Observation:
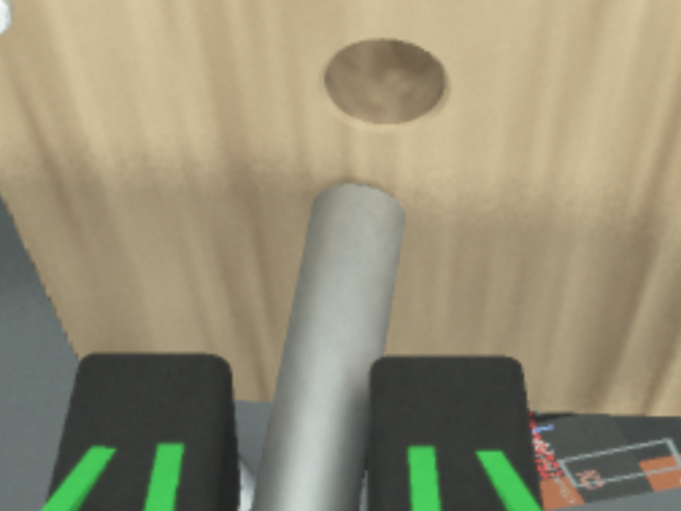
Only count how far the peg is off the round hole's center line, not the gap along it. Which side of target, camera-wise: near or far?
Far.
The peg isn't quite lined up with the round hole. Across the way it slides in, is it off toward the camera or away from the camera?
away
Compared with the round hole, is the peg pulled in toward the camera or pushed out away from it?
Pushed out
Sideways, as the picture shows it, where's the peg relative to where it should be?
Too far left
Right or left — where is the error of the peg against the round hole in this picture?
Left
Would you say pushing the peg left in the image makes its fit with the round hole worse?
Yes
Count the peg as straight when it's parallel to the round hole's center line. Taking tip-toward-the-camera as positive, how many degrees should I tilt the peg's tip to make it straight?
-3 degrees
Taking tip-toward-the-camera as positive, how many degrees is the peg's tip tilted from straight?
3 degrees
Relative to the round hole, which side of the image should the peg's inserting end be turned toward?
Left
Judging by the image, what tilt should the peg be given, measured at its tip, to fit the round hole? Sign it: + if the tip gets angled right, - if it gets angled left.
-5°
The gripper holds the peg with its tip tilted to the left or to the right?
The tip is tilted to the right.
